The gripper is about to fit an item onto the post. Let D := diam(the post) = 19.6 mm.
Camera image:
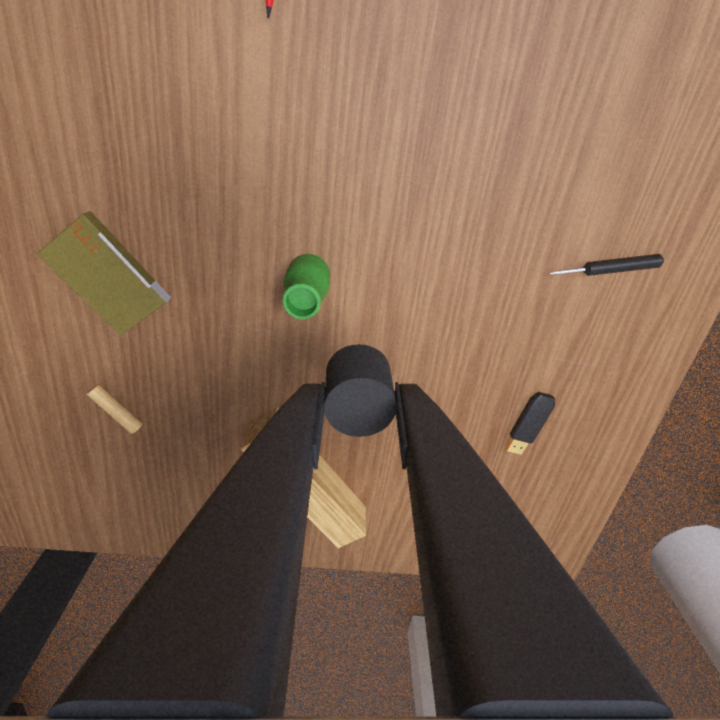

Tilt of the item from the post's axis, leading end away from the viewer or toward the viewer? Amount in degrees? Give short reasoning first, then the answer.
Leading end at (358, 372)
20 mm back along its center line: (360, 403)
If it were straight, that would be at (358, 401)
The difference has a component of 1.5 px away from the viewer
At about 2.46 px/mm, that's 1.5 / 2.46 = 0.6 mm
Its back end leans asin(0.6 / 20) = 2° that way, so its leading end points toward the viewer
Final answer: toward, 2 degrees
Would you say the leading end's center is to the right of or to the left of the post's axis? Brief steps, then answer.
Leading end at (358, 372), post at (301, 302)
Gap along the axis ≈ 72.0 mm
Pushed straight on, it lands at (356, 302)
Its miss has a component of 54.7 px to the right
Scale that way ≈ 1.94 px/mm
Offset = 54.7 / 1.94 = 28.2 mm
Final answer: right
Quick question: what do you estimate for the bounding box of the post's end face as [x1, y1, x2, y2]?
[282, 284, 320, 319]
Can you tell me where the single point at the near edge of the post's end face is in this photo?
(303, 284)
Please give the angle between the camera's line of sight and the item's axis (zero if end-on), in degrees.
32 degrees
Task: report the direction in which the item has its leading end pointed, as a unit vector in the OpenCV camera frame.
[-0.04, -0.51, 0.86]
